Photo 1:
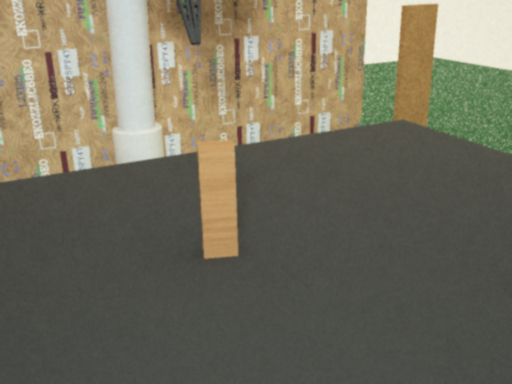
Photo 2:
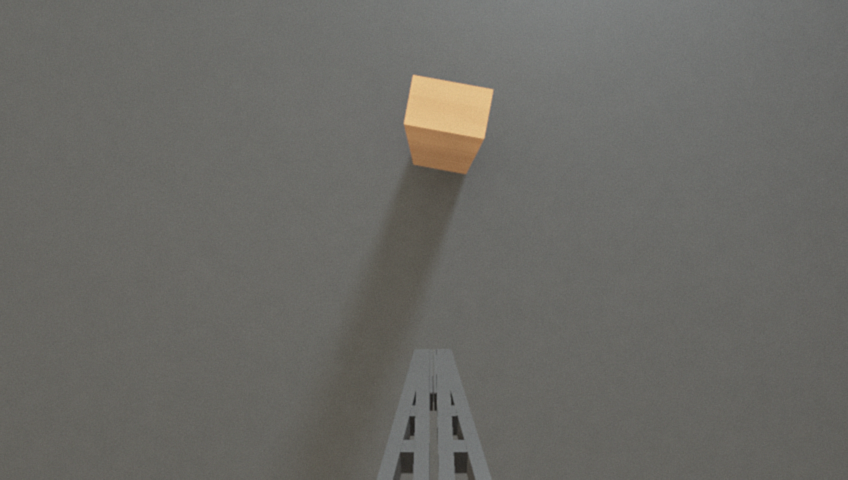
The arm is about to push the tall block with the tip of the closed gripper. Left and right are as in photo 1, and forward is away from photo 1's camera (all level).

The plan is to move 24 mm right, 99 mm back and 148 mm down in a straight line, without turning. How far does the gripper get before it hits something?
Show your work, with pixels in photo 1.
Path of the gripper's tip: (196, 43) to (218, 203)
Height above the table: 209 mm to 61 mm
After 136 mm, a finger hits the tall block at (208, 163).
Answer: About 136 mm
